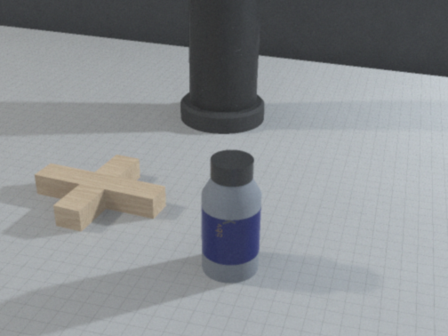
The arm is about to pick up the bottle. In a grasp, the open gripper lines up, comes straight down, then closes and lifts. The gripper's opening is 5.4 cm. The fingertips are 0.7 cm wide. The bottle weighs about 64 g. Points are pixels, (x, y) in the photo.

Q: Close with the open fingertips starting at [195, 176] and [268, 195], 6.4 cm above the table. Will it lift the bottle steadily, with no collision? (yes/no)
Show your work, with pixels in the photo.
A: Way in: clear.
The fingers overlap it by 2.0 cm from their tips.
Width at the pads: 3.3 cm
Once gripped, the pads press on it about 30° from head-on.
Weight: about 64 g
Center of mass: [231, 220], 0.2 cm horizontally from the middle of where it's gripped
The pads can hold that.
Answer: yes
